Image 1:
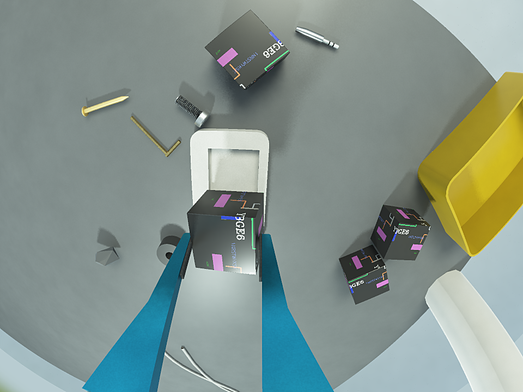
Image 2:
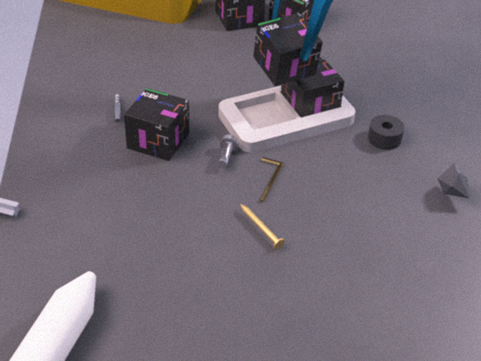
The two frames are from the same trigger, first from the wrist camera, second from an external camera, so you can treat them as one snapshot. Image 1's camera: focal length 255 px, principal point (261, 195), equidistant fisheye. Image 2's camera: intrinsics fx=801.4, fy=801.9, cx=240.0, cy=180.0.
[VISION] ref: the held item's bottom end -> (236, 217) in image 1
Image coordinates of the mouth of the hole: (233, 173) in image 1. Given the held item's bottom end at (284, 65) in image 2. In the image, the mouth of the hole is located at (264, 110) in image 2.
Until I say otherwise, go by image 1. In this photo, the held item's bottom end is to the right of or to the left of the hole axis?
Right

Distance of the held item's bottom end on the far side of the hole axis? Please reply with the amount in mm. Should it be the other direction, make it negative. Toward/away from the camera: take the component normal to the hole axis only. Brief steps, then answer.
Image 1: leading end at (236, 217), hole at (233, 173)
Image 2: leading end at (284, 65), hole at (264, 110)
Let g be the gap along the axis, d the offset away from image 1's camera, and s the offset to the right in image 1
s ≈ 9.2 mm
In image 1 it looks 28.1 mm out along the axis: 0.33 g + 0.94 d - 0.06 s = 28.1
In image 2 it looks 38.3 mm out along the axis: 0.79 g + 0.18 d + 0.59 s = 38.3
Solving: g = 37.7 mm, d = 17.3 mm
Answer: 17.3

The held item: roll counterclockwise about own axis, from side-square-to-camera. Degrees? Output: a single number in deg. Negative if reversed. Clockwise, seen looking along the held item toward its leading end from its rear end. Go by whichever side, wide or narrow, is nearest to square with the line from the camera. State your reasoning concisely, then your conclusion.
Across its leading end, its midline runs from (209, 215) to (263, 218)
Square to the camera, that would run from (211, 204) to (261, 229)
So it's rolled about 25° counterclockwise
Answer: 25

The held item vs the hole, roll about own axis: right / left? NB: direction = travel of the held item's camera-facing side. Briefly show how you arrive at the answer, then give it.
Across its leading end, its midline runs from (209, 215) to (263, 218)
Matched to the hole, that would run from (209, 213) to (263, 220)
So it's rolled about 3° left
Answer: Left
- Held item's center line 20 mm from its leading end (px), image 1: (229, 231)
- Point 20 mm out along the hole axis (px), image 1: (230, 182)
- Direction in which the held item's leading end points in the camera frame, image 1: [0.14, -0.39, 0.91]
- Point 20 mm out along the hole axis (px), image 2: (266, 91)
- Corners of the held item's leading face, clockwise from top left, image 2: (253, 56), (293, 45), (315, 74), (274, 87)
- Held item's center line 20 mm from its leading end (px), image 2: (287, 47)
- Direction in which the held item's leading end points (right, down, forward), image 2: [-0.09, 0.63, 0.77]
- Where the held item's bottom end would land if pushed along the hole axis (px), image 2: (281, 102)
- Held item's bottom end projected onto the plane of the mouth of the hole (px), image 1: (239, 195)

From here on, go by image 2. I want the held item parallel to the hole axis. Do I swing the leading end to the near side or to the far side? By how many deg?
7 degrees to the near side

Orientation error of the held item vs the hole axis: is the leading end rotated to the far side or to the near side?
Far side

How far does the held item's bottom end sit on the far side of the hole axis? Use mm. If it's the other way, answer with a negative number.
13.9

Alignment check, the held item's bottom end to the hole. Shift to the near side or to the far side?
Near side
